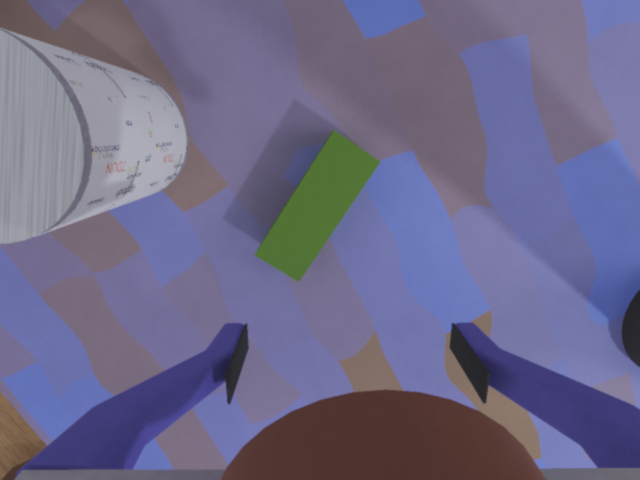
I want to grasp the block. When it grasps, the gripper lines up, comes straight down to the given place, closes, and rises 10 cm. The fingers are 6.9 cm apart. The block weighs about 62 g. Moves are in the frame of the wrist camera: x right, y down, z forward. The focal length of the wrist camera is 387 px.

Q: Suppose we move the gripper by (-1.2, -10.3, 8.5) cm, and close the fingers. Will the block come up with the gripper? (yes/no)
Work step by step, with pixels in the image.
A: Open fingertips: (254, 115) and (377, 114)
Their height above the table: 1.7 cm
Way in: clear.
Between the pads: nothing. They close 0.3 cm to the side of it.
Answer: no

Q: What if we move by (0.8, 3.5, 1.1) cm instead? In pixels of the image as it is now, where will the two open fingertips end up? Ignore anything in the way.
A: (275, 422) and (462, 421)

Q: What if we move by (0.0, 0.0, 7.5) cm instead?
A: (274, 301) and (403, 300)
